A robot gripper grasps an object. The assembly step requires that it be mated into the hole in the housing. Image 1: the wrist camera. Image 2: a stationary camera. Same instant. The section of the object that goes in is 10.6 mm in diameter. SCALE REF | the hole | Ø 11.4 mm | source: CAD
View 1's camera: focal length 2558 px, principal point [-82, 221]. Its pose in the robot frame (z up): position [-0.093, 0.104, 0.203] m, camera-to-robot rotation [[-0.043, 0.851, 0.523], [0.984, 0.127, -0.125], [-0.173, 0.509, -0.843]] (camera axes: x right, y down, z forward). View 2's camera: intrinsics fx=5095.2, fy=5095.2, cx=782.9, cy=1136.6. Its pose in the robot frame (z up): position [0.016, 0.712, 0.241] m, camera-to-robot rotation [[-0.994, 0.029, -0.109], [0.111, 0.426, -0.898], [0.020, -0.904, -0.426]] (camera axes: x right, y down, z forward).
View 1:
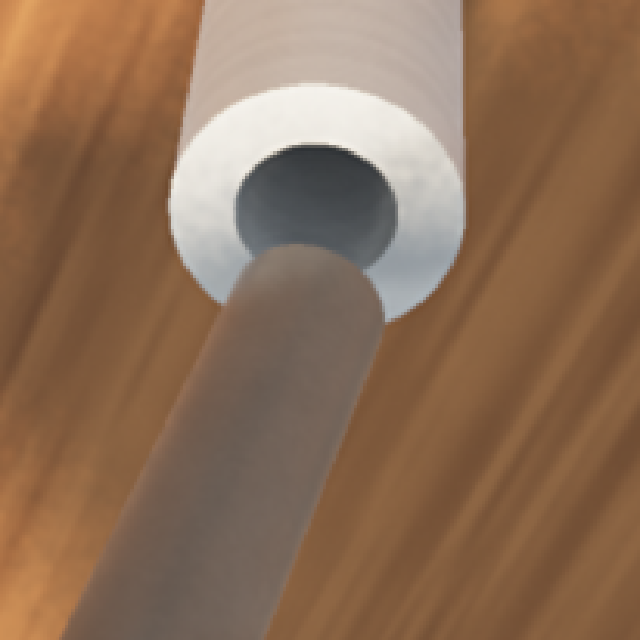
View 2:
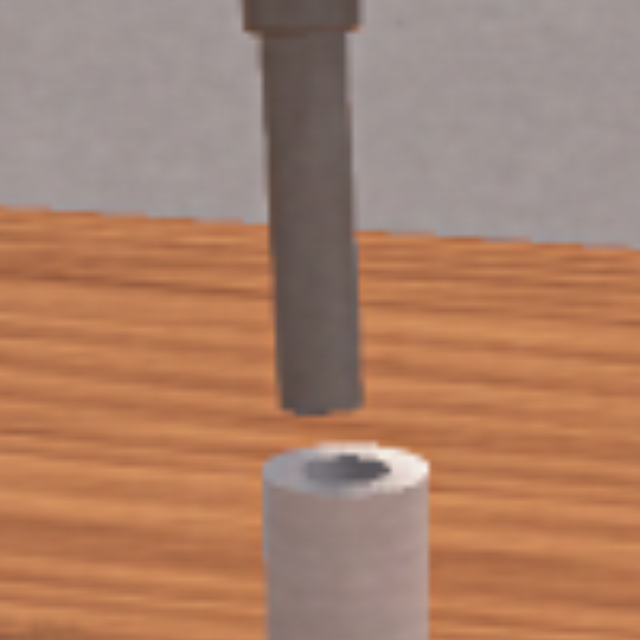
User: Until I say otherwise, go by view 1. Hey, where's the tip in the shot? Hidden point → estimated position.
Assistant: [309, 306]

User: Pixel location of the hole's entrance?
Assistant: [315, 214]

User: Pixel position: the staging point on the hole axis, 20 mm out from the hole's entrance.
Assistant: [302, 373]

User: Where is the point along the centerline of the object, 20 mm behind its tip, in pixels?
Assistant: [235, 475]

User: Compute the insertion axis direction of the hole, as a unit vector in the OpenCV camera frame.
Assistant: [0.17, -0.51, 0.84]

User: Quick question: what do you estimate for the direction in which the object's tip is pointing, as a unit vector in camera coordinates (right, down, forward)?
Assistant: [0.35, -0.50, 0.79]

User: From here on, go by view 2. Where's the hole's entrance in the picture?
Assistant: [345, 469]

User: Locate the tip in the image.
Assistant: [321, 410]

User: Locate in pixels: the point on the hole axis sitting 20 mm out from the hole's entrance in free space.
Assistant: [342, 311]

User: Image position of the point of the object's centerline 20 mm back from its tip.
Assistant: [313, 245]

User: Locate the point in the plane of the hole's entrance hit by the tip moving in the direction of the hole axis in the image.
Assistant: [322, 470]

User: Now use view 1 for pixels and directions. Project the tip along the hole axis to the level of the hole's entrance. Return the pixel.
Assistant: [314, 248]

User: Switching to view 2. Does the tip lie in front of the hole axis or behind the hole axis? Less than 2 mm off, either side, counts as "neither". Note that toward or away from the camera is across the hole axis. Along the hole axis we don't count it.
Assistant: neither

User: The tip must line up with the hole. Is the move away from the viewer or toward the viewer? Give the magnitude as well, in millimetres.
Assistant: 0.4 mm away

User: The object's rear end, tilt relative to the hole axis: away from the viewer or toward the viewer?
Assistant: away

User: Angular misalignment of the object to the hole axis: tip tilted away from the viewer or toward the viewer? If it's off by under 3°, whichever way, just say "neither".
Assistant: toward

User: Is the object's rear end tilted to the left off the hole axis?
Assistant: yes

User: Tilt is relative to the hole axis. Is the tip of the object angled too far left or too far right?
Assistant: Too far right

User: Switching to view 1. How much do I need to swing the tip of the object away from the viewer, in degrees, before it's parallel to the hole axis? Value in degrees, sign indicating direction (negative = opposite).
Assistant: +1
